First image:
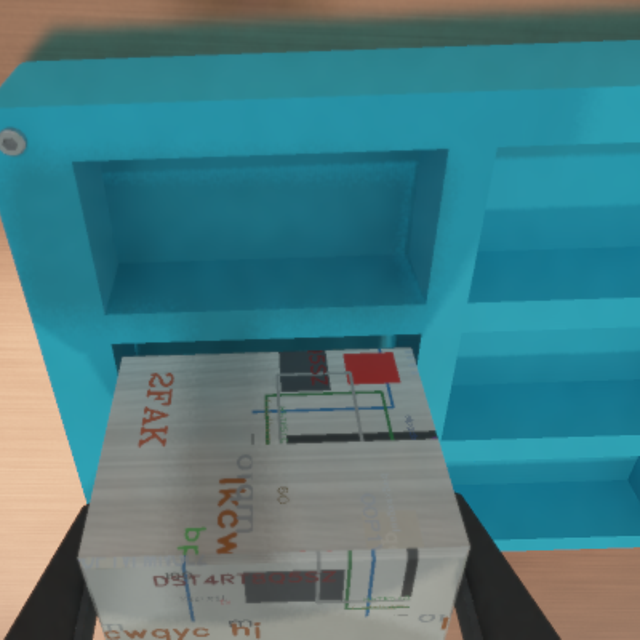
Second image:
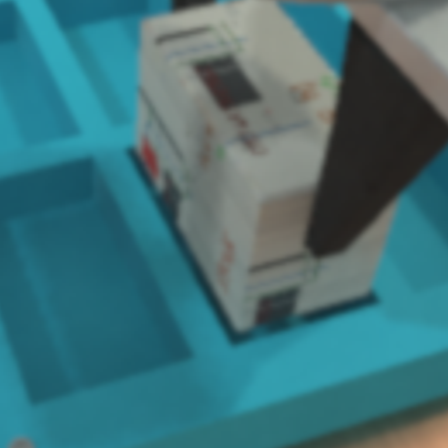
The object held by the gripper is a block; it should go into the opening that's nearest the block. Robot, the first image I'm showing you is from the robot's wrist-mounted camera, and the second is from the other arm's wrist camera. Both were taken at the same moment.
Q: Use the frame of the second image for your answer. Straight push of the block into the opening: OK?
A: Yes. It's lined up and straight, so slide it straight in.
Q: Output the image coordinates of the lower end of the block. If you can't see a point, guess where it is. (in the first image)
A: (268, 398)
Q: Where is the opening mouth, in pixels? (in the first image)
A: (268, 396)
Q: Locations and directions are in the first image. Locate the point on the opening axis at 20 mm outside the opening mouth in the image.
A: (271, 490)
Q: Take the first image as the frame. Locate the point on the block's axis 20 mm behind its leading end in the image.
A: (271, 493)
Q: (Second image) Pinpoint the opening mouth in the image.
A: (243, 219)
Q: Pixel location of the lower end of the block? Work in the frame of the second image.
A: (243, 217)
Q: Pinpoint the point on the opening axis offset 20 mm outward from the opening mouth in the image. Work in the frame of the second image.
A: (253, 153)
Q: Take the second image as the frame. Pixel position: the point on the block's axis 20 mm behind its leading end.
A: (254, 151)
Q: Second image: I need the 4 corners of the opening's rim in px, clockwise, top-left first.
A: (123, 147), (252, 117), (381, 302), (231, 347)
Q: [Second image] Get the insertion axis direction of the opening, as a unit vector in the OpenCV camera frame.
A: [0.01, 0.71, 0.71]
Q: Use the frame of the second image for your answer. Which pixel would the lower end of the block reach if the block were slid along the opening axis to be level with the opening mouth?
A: (243, 219)
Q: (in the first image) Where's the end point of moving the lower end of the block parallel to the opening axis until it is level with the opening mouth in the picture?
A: (268, 396)
